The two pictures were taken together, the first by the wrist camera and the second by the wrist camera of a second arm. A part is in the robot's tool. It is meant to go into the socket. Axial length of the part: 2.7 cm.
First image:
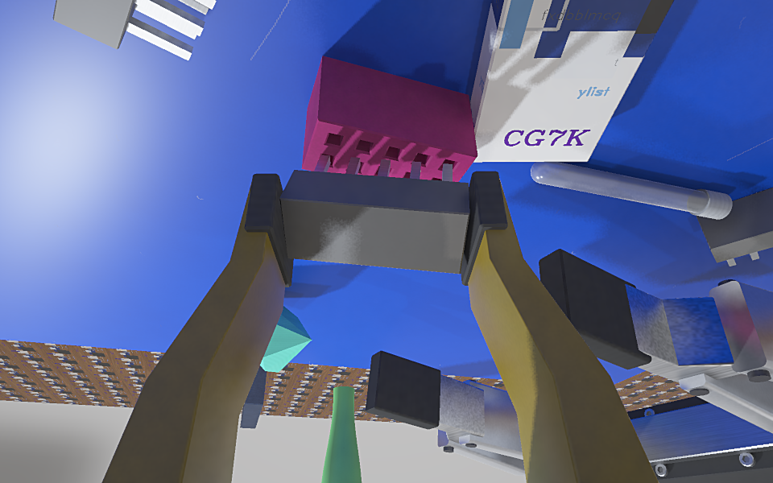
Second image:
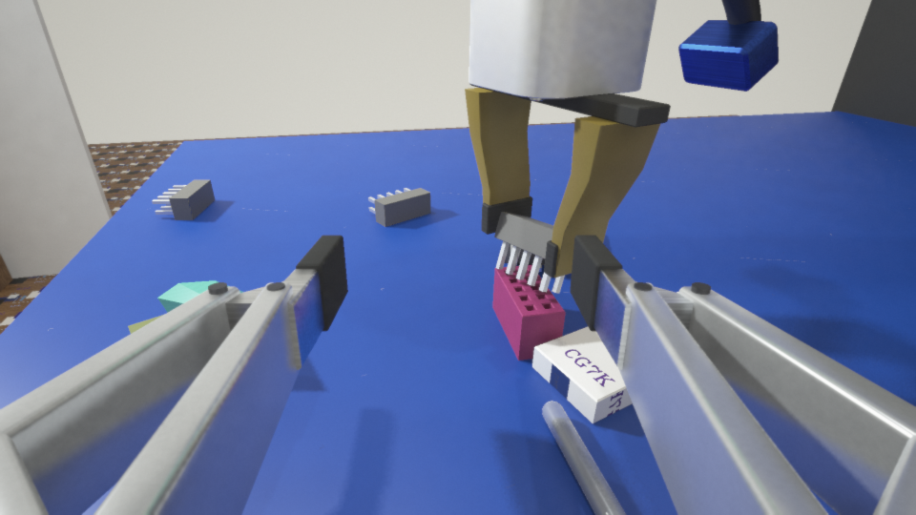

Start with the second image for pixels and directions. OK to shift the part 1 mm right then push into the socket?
No. Tilt the part's back end 10° left and 19° toward the camera, pivoting on its leading end. Roll it 19° clockwise, as seen from its back end. Then make that move, and push it straight in.
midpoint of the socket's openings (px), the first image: (388, 163)
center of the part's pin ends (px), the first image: (385, 176)
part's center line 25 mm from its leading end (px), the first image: (373, 232)
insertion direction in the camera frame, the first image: [-0.01, -0.85, 0.53]
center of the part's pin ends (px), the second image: (526, 279)
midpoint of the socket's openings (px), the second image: (527, 288)
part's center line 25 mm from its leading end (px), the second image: (540, 228)
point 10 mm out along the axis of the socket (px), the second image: (529, 269)
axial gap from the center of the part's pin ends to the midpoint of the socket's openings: 4 mm
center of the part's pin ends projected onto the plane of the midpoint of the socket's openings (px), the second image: (525, 287)
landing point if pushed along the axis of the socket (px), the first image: (385, 165)
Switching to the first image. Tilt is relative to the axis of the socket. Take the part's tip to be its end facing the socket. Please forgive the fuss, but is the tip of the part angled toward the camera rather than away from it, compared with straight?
No
